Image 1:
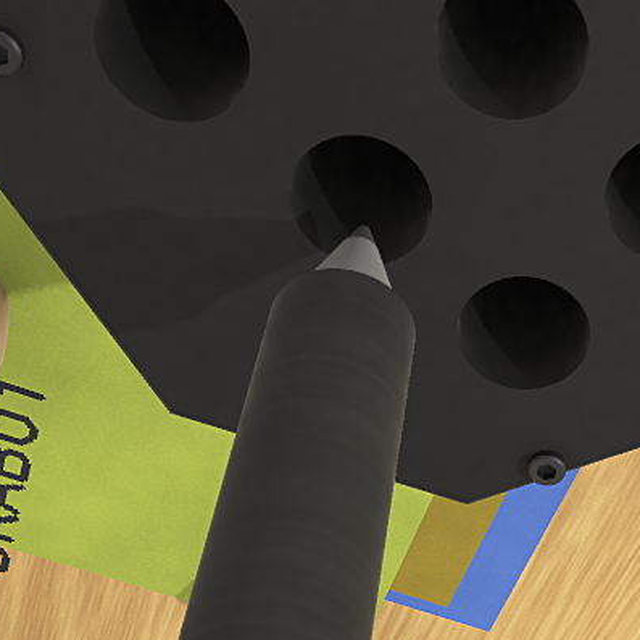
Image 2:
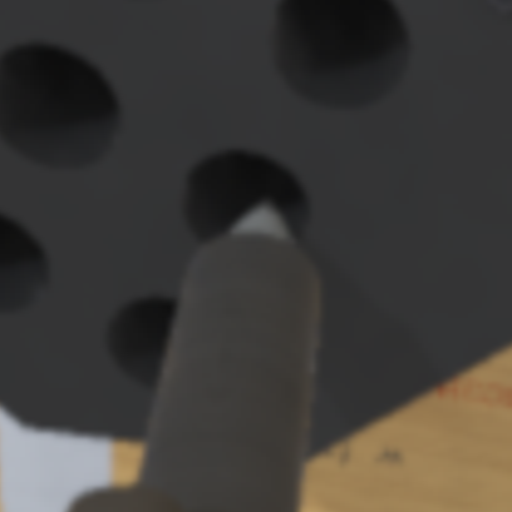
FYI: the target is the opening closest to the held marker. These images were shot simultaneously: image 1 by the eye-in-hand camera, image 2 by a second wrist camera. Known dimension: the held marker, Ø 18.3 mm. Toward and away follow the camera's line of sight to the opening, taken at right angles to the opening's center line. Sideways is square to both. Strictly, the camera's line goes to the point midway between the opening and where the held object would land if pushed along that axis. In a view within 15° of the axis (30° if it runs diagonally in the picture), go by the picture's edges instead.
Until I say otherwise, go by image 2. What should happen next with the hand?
Swing the held marker's back end 2.8 degrees to the left and 2.3 degrees further from the camera, pivoting on its leading end. Move the held marker 3 mm to the left and 2 mm further from the camera. Then slide it straight in.
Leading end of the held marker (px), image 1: [363, 231]
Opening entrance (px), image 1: [360, 202]
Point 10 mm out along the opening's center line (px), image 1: [350, 238]
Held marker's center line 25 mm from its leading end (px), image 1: [340, 341]
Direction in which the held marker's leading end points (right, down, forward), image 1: [0.01, -0.69, 0.73]
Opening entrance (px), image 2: [245, 208]
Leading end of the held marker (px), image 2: [267, 207]
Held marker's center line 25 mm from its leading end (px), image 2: [252, 299]
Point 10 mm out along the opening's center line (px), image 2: [234, 244]
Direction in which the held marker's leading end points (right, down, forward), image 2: [-0.05, -0.62, 0.78]
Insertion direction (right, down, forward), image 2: [0.01, -0.64, 0.77]
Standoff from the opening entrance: 1 mm
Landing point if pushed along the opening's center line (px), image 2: [269, 202]
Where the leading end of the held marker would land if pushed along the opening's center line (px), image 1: [364, 227]
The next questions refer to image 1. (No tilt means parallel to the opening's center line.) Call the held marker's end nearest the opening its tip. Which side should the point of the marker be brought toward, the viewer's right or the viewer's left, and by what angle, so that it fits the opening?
The viewer's right, 1.5°
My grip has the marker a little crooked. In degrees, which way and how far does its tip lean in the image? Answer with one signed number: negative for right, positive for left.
1.5°
